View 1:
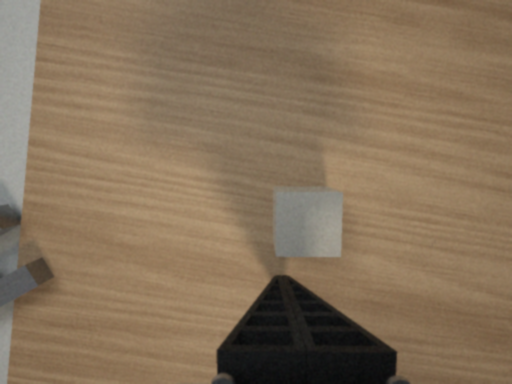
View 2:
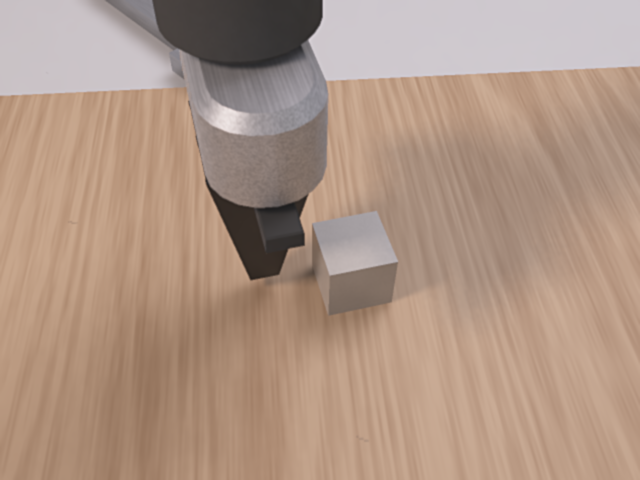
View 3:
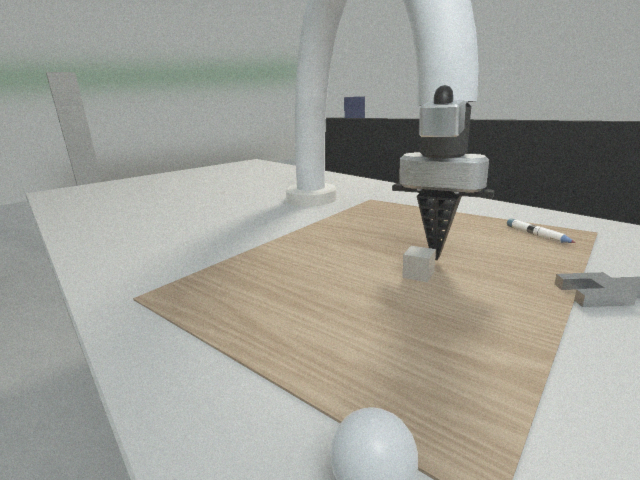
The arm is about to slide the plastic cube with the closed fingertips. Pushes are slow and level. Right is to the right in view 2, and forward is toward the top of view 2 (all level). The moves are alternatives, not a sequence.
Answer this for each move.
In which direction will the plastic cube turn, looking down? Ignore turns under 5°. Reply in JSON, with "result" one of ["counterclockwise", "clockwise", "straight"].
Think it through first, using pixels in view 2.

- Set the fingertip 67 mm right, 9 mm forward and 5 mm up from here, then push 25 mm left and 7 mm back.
Center of mass: [352, 263]
Path: [441, 245] to [376, 258]
The line of the push goes through the center of mass.
That leaves almost no lever to turn it.
Answer: {"result": "straight"}

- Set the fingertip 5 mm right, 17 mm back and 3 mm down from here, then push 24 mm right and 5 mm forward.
Center of mass: [352, 263]
Path: [274, 314] to [341, 303]
Looking along the push, its line passes 11 mm right of the center of mass.
Pushing on the right turns it counterclockwise.
Answer: {"result": "counterclockwise"}

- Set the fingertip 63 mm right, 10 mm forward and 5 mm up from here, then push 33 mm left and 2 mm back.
Center of mass: [352, 263]
Path: [430, 242] to [343, 245]
Looking along the push, its line passes 9 mm right of the center of mass.
Pushing on the right turns it counterclockwise.
Answer: {"result": "counterclockwise"}

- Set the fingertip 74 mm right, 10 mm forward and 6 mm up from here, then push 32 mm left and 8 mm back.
Center of mass: [352, 263]
Path: [459, 242] to [377, 258]
Looking along the push, its line passes 1 mm left of the center of mass.
That leaves almost no lever to turn it.
Answer: {"result": "straight"}

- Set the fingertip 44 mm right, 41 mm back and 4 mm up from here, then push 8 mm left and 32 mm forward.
Center of mass: [352, 263]
Path: [388, 361] to [359, 283]
The line of the push goes through the center of mass.
That leaves almost no lever to turn it.
Answer: {"result": "straight"}
